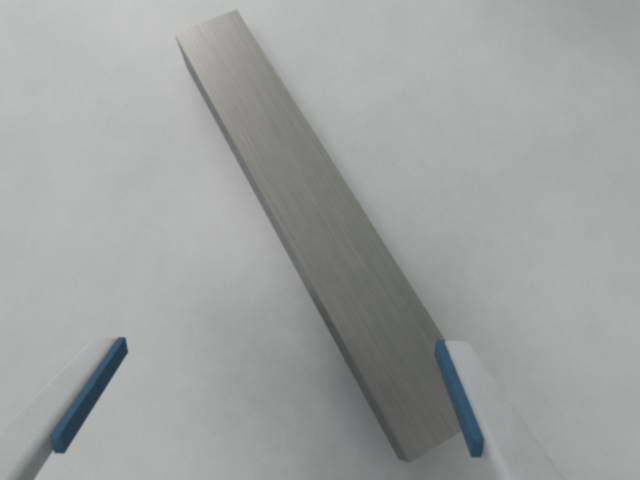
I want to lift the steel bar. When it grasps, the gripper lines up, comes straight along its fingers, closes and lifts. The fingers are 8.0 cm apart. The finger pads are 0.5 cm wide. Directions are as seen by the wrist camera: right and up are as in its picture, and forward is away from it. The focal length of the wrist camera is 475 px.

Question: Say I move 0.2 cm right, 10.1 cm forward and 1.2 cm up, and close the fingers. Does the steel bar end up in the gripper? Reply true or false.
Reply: false
